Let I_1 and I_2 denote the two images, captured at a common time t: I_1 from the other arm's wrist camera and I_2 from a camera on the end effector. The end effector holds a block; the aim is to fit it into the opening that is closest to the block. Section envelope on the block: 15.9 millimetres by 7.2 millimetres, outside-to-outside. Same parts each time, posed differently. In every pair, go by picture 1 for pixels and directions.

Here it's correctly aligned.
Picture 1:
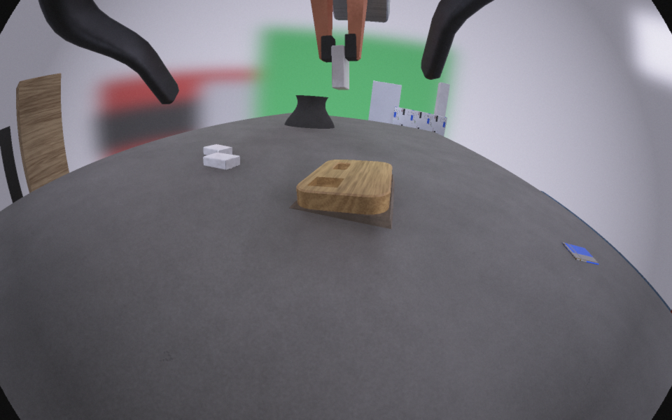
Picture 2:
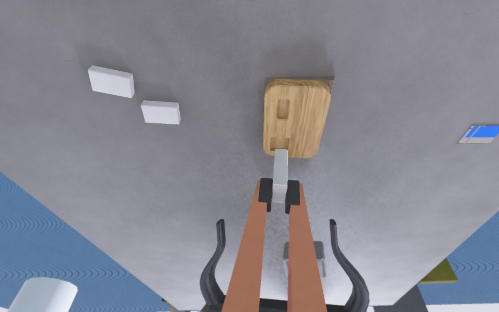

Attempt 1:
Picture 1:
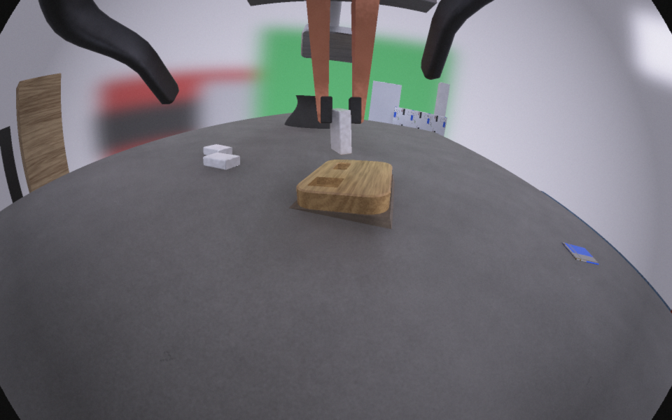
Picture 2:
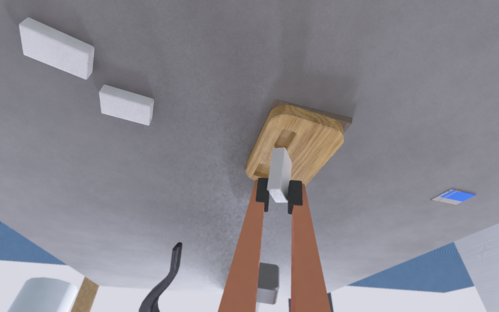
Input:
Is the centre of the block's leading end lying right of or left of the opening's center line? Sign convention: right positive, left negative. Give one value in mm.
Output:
-0.3
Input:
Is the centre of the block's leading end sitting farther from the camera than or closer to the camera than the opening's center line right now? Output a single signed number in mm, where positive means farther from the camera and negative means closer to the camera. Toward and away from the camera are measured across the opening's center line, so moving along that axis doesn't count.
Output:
-1.8
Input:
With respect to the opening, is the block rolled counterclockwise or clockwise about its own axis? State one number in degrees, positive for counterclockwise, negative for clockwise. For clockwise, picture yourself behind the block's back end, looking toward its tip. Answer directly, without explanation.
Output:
36.6
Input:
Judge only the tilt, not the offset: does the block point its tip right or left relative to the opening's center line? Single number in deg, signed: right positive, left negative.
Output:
1.6
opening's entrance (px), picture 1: (341, 165)
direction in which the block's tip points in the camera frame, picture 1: [0.04, 0.86, 0.51]
